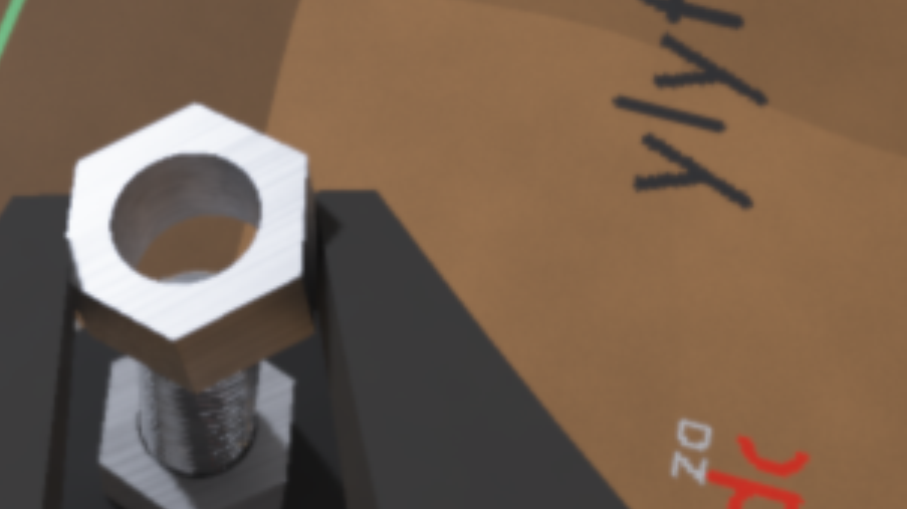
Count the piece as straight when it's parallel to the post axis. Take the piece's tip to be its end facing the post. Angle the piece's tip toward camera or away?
away
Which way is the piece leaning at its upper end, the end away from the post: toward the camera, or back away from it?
Back away from it
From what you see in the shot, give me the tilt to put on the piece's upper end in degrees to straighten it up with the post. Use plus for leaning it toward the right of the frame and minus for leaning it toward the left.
10.4°
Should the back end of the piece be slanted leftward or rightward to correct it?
It should be slanted rightward.
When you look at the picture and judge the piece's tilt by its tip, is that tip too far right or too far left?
The tip is too far right.
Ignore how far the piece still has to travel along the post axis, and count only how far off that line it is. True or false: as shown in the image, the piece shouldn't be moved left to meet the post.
False
